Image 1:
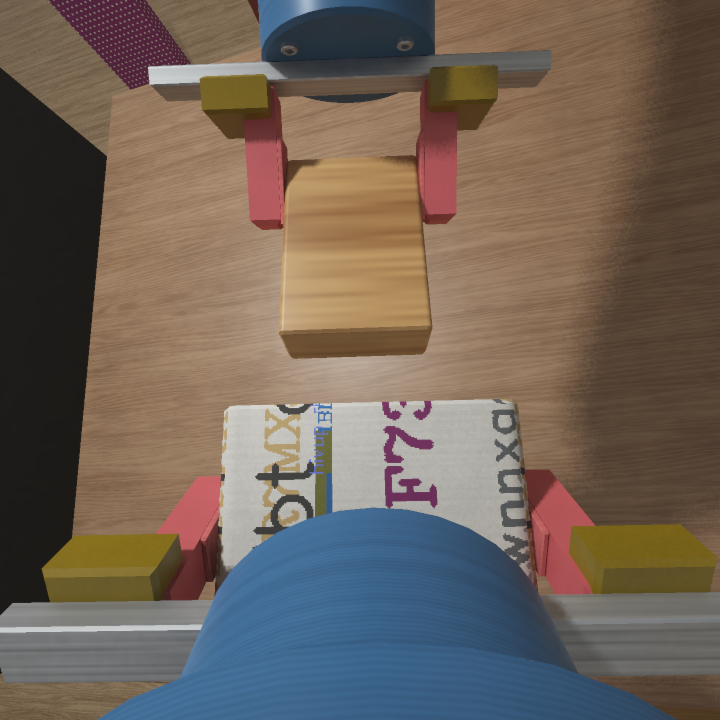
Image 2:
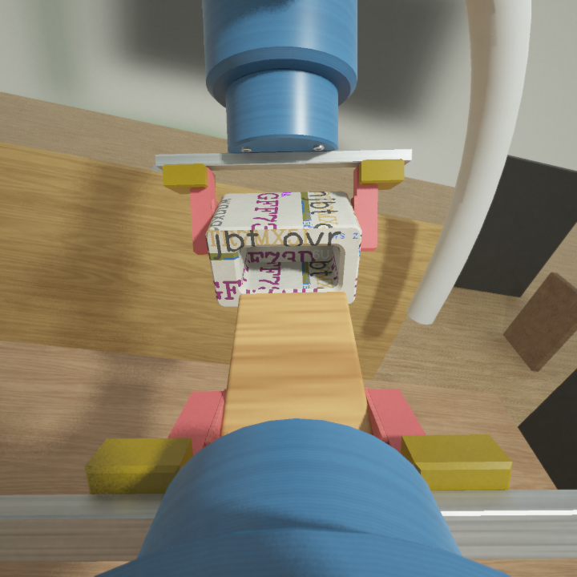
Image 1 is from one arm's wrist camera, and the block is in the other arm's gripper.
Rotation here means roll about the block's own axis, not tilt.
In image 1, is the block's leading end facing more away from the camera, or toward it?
Toward
